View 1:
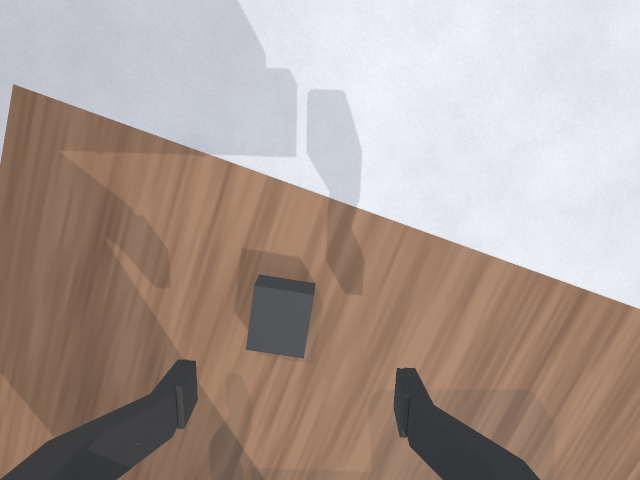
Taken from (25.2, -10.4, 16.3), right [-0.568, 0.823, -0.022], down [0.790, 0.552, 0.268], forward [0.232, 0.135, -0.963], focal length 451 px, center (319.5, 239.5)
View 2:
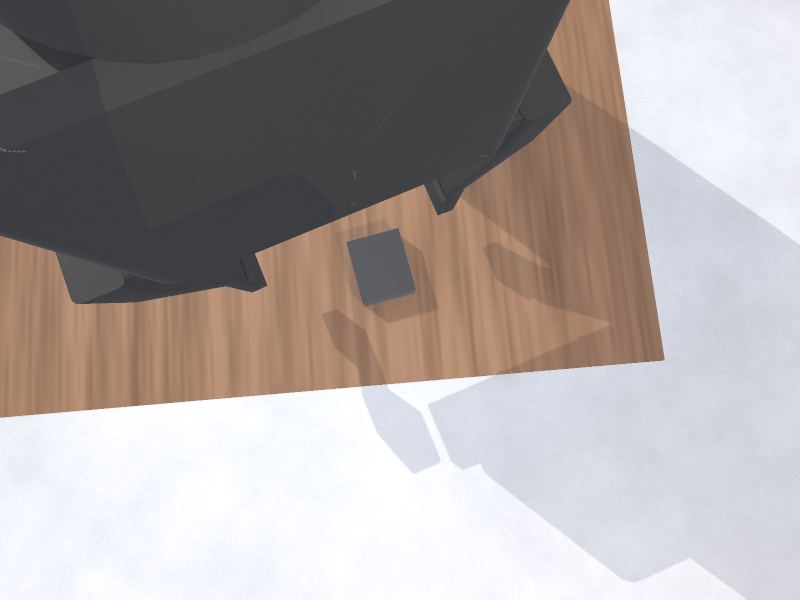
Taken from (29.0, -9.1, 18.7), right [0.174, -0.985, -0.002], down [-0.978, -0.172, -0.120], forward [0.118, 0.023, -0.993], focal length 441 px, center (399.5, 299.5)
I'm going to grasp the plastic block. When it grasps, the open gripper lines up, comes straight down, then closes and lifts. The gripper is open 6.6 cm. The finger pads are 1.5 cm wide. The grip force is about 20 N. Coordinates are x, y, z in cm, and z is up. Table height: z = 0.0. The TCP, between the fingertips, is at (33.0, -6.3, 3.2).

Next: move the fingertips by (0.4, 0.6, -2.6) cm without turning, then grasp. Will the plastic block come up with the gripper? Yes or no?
No

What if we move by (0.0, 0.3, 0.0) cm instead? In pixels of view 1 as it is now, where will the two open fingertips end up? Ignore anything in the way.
(204, 384) and (401, 392)
